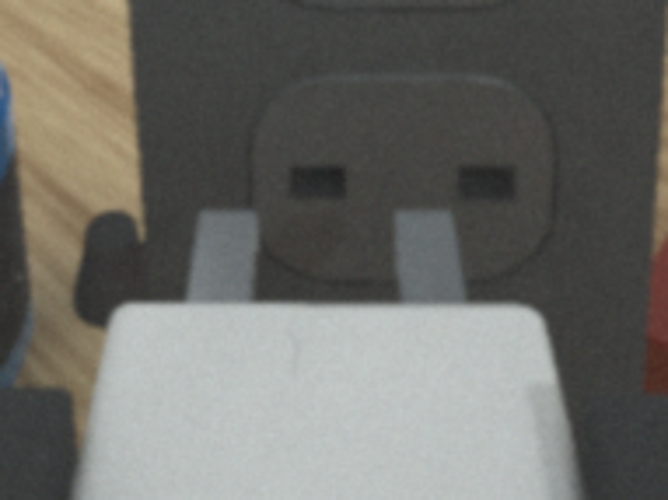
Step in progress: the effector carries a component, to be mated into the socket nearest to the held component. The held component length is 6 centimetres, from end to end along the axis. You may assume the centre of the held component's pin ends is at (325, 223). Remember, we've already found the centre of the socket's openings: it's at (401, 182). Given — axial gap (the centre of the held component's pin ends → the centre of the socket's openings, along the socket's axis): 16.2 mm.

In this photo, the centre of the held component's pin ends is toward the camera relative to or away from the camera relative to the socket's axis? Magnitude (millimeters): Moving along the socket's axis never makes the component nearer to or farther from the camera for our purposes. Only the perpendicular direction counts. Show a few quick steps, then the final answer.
Tip at (325, 223), socket at (401, 182)
Gap along the axis ≈ 16.2 mm
Pushed straight in, it lands at (325, 126)
Its miss has a component of 58.8 px toward the camera
Scale that way ≈ 6.6 px/mm
Offset = 58.8 / 6.6 = 8.9 mm
=> toward, 8.9 mm
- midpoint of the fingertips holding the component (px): (326, 493)
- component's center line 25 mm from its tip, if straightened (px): (326, 436)
